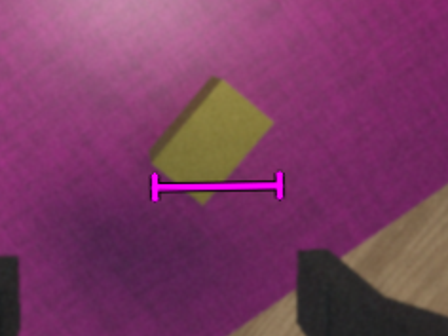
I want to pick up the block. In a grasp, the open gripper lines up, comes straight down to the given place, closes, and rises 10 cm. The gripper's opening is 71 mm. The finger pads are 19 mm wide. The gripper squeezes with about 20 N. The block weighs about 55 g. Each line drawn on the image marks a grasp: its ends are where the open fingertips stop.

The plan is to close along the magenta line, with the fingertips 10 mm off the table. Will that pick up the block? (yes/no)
no
